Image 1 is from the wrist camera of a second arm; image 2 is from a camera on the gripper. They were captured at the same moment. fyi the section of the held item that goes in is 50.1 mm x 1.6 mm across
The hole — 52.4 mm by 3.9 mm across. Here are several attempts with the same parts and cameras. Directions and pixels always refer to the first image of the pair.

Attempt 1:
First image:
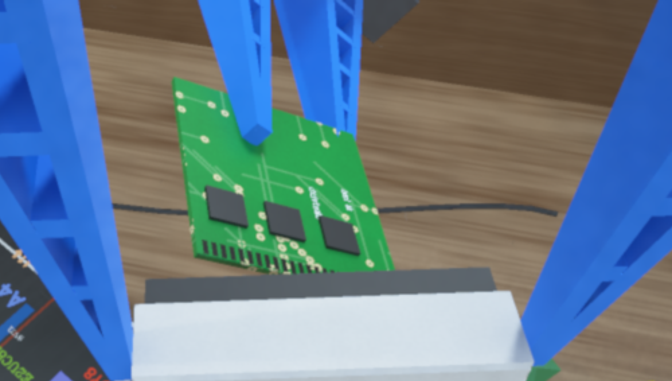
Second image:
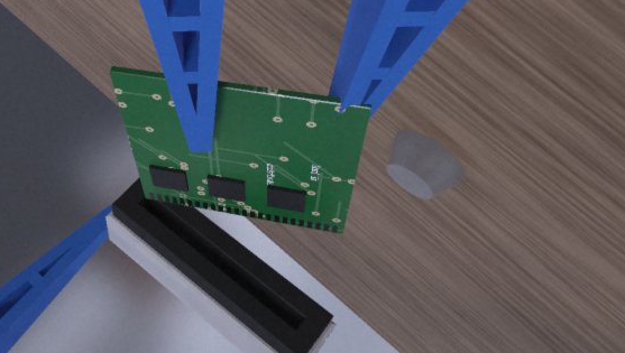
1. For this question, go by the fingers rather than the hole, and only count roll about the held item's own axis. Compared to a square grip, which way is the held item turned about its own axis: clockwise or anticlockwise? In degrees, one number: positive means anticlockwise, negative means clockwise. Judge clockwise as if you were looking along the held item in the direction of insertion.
-15

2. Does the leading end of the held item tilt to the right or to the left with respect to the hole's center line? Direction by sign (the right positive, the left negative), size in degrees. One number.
+4

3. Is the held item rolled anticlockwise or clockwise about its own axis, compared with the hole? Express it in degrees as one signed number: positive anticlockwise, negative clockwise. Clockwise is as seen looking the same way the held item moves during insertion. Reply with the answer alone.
+27

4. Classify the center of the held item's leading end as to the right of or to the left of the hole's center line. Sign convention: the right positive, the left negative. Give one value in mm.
-1.3

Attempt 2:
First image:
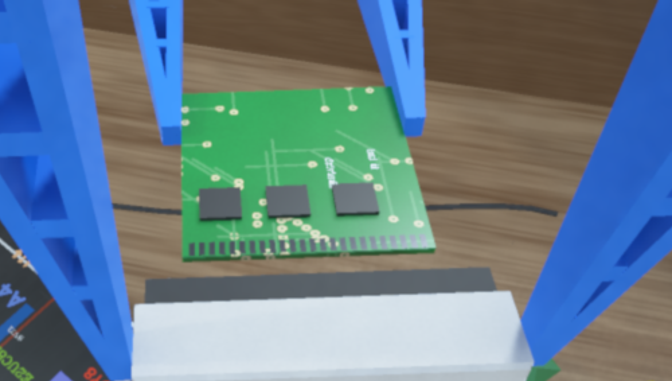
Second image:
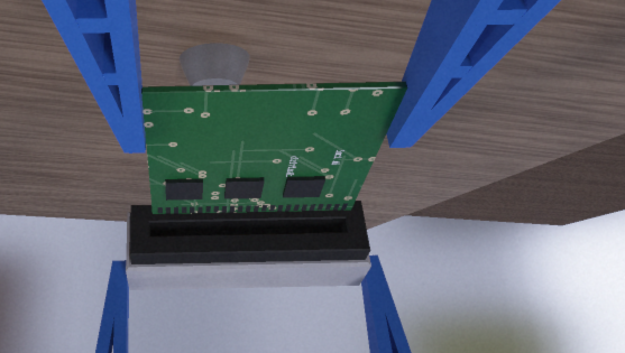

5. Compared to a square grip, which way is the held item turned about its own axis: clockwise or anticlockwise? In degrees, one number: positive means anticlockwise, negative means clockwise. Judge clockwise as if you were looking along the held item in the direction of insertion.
0

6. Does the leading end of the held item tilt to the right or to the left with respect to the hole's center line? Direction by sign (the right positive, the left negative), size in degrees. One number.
0

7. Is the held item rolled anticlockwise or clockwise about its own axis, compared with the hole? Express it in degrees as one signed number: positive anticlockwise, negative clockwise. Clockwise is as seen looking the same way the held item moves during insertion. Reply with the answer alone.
0

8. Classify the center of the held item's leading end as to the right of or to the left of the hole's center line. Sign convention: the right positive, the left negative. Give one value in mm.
0.0

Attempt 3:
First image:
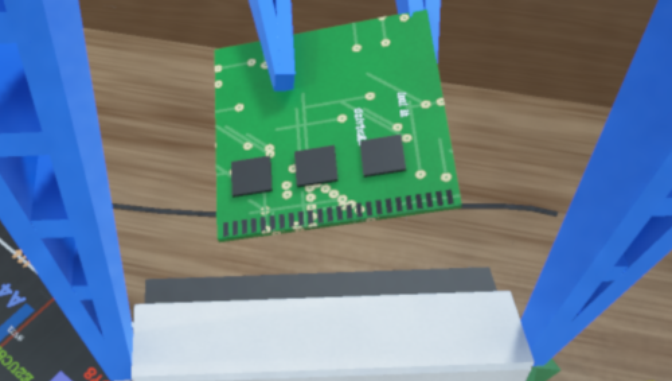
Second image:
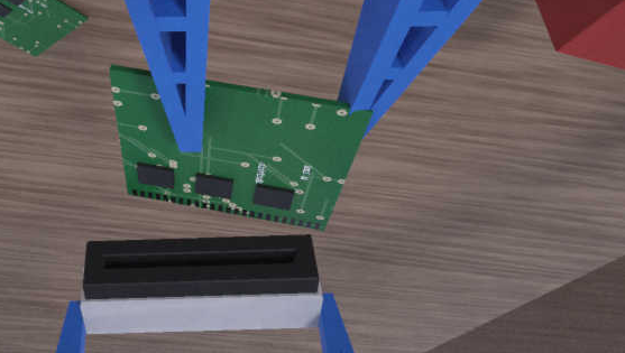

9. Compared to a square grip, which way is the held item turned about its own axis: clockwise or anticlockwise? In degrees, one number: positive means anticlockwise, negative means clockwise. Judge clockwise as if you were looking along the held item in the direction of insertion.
-13

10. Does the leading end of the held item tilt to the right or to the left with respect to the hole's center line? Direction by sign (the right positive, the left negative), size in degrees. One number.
-3

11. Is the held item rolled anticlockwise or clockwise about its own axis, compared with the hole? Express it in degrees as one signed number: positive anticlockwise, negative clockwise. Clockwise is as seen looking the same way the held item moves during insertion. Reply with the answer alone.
-13

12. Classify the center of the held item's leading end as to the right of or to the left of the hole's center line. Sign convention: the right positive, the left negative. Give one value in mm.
+6.3

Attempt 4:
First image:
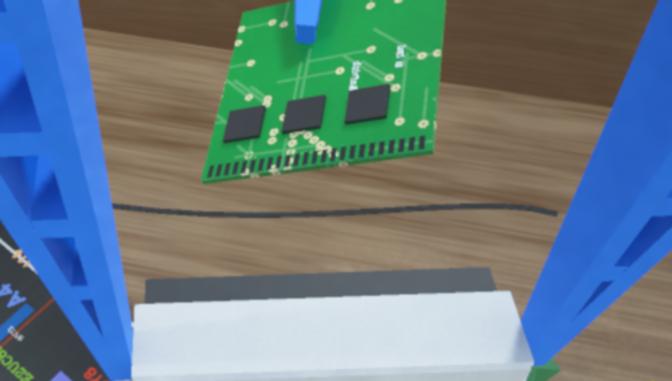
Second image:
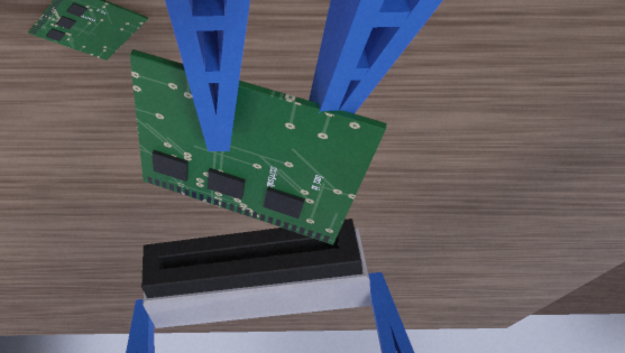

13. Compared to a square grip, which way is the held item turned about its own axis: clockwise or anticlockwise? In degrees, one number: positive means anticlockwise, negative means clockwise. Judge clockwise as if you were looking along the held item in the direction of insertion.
-22

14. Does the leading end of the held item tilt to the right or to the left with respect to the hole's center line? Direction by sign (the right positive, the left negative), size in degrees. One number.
-14

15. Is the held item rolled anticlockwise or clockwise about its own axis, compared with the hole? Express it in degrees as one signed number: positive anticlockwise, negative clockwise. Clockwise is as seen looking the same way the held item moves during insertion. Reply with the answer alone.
-22

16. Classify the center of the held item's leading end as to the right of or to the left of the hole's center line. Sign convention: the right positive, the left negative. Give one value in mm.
+2.8

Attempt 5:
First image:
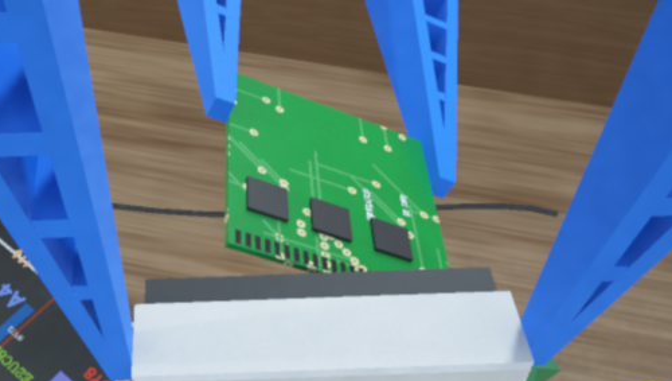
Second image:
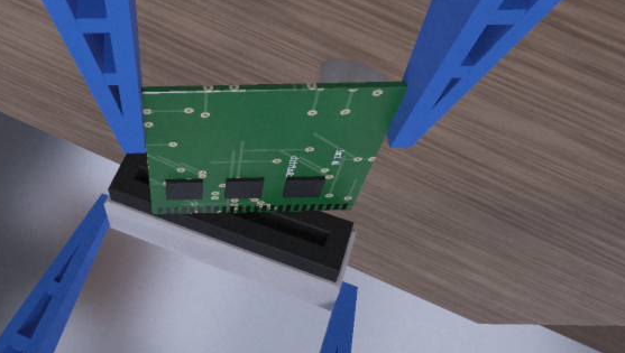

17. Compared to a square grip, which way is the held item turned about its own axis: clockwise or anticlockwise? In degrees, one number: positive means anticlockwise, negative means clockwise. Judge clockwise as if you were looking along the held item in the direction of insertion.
0

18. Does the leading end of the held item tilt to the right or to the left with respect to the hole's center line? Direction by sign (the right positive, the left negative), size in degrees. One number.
-2

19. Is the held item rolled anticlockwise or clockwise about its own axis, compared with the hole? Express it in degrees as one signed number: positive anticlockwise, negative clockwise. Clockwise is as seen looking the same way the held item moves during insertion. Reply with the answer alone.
+24

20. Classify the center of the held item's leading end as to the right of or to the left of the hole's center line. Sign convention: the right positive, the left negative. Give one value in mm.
+6.5

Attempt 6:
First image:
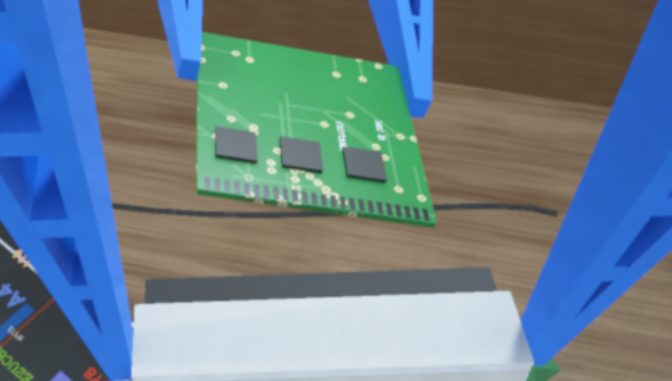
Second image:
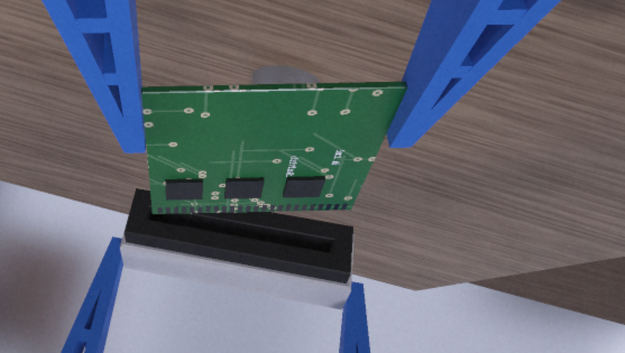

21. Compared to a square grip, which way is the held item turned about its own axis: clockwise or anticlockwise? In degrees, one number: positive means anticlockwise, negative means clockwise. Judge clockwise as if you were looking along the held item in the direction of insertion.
0

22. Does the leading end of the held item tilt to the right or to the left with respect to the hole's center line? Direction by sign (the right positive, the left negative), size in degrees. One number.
-1

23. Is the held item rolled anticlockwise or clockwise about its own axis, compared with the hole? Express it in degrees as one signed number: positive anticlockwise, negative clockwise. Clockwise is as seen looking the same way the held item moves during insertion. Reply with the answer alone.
+13

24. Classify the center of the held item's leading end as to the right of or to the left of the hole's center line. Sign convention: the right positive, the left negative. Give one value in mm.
+3.3
